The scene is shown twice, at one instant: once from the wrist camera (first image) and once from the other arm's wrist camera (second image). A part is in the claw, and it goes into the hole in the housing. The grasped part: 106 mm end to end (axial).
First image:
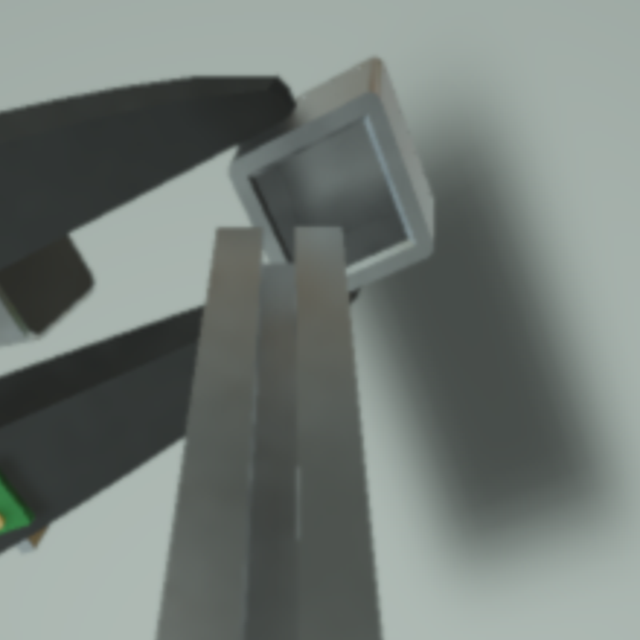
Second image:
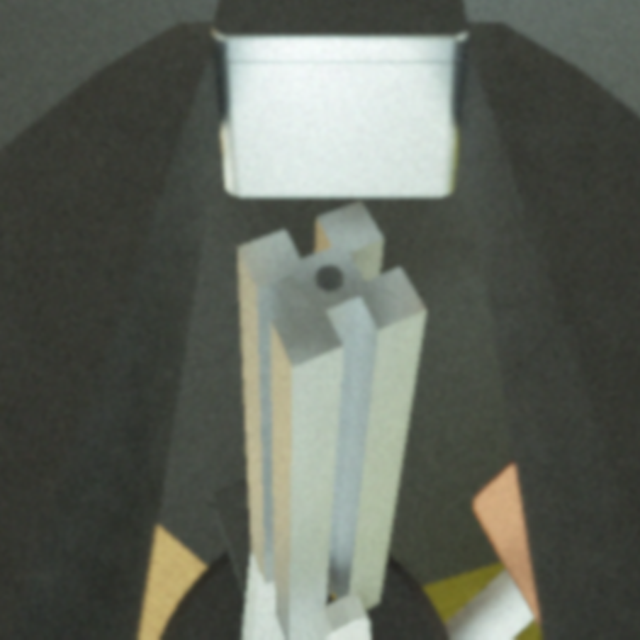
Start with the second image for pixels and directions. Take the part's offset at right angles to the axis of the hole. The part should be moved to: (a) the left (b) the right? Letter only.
b
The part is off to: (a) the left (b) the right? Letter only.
a
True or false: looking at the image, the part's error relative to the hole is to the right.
False
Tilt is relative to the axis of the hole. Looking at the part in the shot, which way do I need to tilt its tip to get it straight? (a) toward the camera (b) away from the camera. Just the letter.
b
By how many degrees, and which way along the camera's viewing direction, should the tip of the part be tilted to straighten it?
5° away from the camera
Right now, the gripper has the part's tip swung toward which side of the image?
Right
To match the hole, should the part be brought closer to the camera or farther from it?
Farther
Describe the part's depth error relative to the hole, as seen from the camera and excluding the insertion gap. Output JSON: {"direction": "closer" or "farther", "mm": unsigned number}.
{"direction": "closer", "mm": 8.8}
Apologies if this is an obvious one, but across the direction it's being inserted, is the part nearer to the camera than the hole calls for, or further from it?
nearer
